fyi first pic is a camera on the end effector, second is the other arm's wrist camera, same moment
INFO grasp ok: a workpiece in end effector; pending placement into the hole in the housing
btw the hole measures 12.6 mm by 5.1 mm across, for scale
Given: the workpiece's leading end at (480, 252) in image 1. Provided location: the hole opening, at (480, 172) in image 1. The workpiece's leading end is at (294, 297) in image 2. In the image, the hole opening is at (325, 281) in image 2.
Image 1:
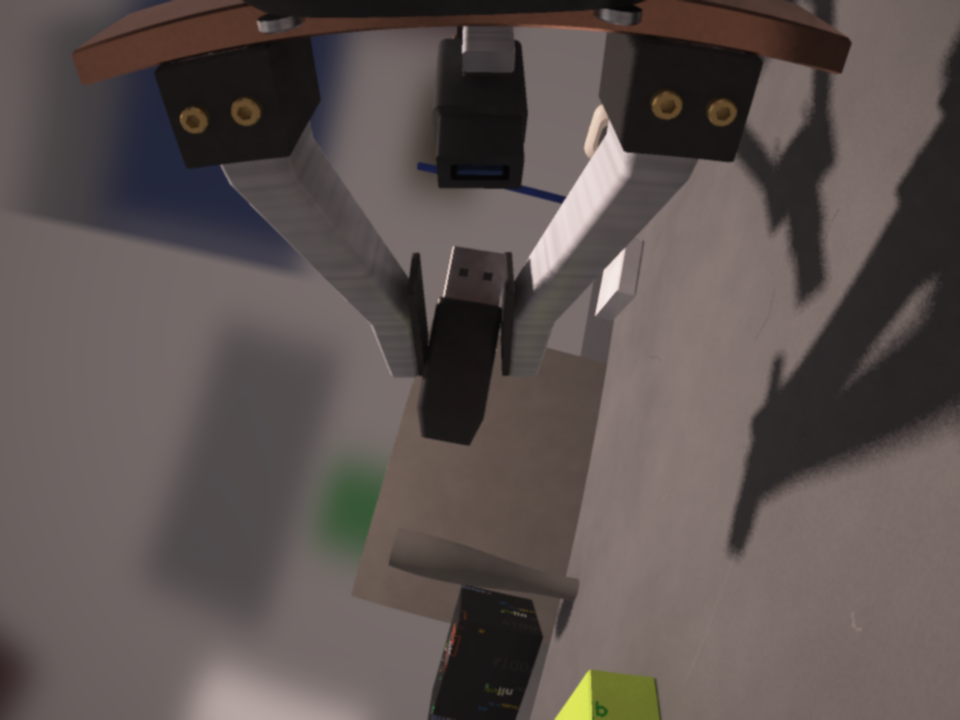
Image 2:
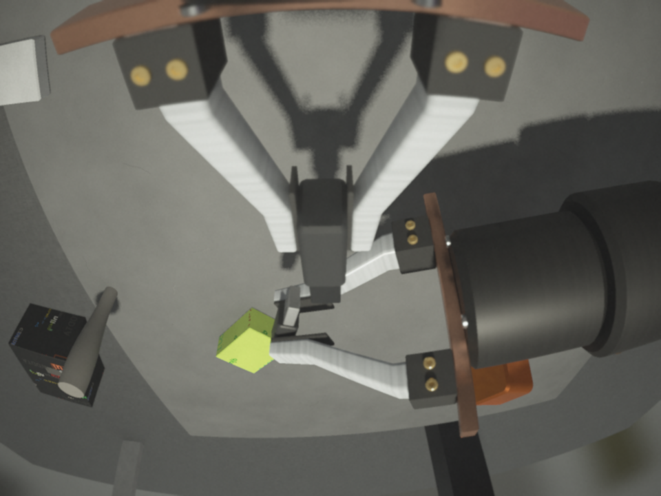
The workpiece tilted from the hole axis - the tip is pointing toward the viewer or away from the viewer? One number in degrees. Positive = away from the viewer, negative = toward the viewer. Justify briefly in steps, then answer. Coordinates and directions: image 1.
If it were straight, the workpiece would be seen about 57° from end-on
It's seen about 74° from end-on
Its rear end leans 74 - 57 = 17° away from the viewer, so its tip points toward the viewer
So: -17
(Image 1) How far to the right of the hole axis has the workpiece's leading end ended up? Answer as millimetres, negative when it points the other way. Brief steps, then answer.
Tip at (480, 252), hole at (480, 172)
Gap along the axis ≈ 12.2 mm
Pushed straight in, it lands at (480, 208)
Its miss has a component of 0.3 px to the right
Scale that way ≈ 4.5 px/mm
Offset = 0.3 / 4.5 = 0.1 mm
So: 0.1
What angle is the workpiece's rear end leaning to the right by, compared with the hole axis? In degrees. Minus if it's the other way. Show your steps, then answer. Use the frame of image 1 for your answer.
Tip at (480, 252)
30 mm back along its center line: (455, 386)
If it were straight, that would be at (481, 381)
The difference has a component of 26.1 px to the left
At about 4.87 px/mm, that's 26.1 / 4.87 = 5.4 mm
Its rear end leans asin(5.4 / 30) = 10° that way, so its tip points to the right
So: -10
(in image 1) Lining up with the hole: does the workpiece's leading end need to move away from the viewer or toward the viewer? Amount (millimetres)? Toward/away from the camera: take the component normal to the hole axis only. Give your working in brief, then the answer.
Image 1: tip at (480, 252), hole at (480, 172)
Image 2: tip at (294, 297), hole at (325, 281)
Let g be the gap along the axis, d the offset away from image 1's camera, and s the offset to the right in image 1
s ≈ 0.1 mm
In image 1 it looks 17.7 mm out along the axis: 0.75 g + 0.67 d = 17.7
In image 2 it looks -12.8 mm across the axis (right is positive): -1.0 d + 0.06 s = -12.8
Solving: g = 12.2 mm, d = 12.8 mm
So: Toward, 12.8 mm
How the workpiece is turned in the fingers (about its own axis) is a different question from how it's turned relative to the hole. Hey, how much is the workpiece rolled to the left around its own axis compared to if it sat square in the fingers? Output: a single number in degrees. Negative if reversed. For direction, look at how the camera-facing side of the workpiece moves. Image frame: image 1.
2
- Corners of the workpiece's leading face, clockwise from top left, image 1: (453, 245), (507, 254), (507, 259), (454, 251)
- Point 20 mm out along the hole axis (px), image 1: (480, 249)
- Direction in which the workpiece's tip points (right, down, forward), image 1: [0.17, -0.98, 0.08]
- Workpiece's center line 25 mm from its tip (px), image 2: (283, 330)
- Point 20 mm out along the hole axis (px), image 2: (327, 306)
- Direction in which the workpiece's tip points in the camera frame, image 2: [0.28, -0.70, -0.66]
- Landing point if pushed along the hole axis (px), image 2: (291, 281)
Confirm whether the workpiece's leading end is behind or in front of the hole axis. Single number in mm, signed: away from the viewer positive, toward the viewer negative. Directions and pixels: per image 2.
2.0
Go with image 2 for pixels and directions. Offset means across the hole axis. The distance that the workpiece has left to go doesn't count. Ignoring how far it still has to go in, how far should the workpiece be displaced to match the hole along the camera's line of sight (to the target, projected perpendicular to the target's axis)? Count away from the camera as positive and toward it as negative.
-2.0 mm
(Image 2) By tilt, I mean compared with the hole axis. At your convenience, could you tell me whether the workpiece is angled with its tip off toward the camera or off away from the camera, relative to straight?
Away
